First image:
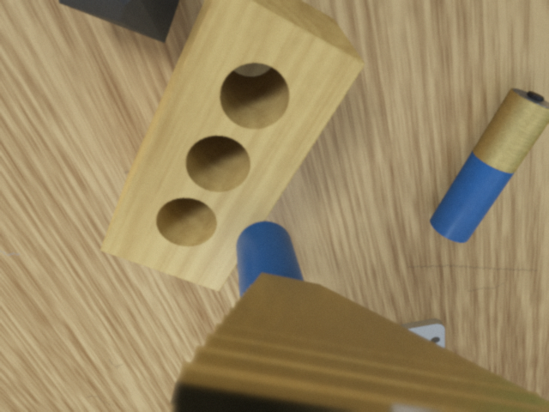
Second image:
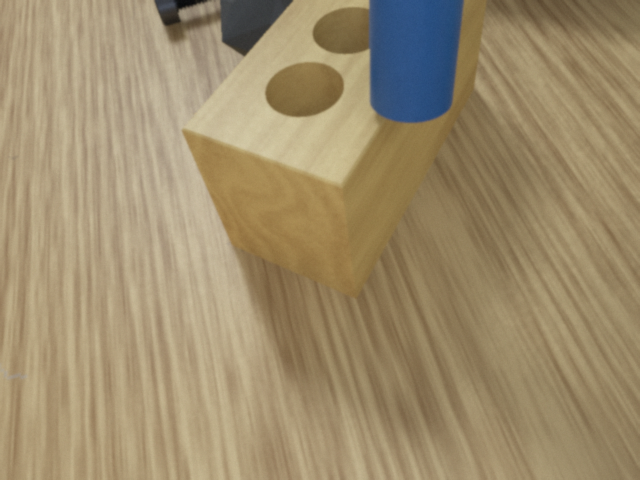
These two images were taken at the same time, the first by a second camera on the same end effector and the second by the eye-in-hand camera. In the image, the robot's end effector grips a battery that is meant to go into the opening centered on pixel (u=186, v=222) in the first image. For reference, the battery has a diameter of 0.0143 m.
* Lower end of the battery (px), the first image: (263, 246)
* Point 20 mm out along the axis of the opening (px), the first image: (178, 277)
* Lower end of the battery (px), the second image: (410, 101)
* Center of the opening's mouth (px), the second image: (304, 88)
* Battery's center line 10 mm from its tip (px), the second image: (413, 47)
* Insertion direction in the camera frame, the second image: [0.11, 0.55, 0.83]
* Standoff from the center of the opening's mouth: 1.4 mm
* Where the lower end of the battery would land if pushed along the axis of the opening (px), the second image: (410, 107)
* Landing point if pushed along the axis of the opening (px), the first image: (263, 242)

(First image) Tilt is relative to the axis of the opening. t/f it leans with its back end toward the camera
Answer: true

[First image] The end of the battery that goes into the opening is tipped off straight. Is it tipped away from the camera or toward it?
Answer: away

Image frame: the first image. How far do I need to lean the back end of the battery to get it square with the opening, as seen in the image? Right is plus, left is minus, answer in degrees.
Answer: -2°

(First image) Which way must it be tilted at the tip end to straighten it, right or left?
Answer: right

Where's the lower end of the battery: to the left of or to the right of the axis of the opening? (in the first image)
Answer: Right

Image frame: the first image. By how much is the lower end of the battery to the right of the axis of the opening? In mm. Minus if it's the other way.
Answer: 19.5

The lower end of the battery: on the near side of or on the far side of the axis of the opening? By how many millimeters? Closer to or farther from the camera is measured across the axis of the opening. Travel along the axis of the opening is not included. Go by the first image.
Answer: 5.6 mm to the far side

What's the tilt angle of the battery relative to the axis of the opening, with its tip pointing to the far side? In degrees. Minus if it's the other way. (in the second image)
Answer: -11

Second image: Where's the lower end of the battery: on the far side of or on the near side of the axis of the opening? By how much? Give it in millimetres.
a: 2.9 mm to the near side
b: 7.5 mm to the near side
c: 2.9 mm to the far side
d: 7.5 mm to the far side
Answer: b

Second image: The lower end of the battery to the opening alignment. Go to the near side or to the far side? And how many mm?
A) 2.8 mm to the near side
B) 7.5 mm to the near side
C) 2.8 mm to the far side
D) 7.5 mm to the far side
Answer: D

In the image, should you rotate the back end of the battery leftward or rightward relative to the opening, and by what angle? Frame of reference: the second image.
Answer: Leftward, 3°

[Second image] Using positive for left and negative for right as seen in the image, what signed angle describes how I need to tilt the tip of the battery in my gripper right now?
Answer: -3°
